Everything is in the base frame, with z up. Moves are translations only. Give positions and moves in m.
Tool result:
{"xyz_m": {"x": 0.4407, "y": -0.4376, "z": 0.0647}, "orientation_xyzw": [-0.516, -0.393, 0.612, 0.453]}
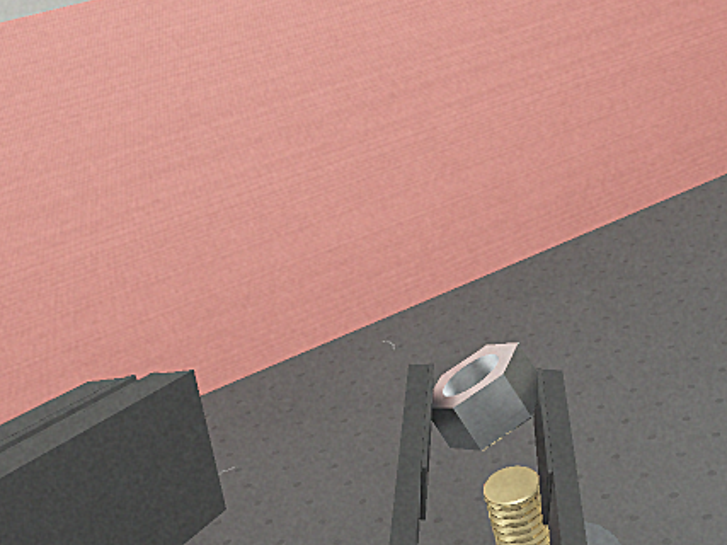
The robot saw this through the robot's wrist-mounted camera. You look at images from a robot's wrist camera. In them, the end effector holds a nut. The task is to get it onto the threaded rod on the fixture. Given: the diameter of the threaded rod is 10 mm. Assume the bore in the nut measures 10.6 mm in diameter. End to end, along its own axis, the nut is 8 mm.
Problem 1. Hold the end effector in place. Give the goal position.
{"x": 0.4407, "y": -0.4376, "z": 0.0647}
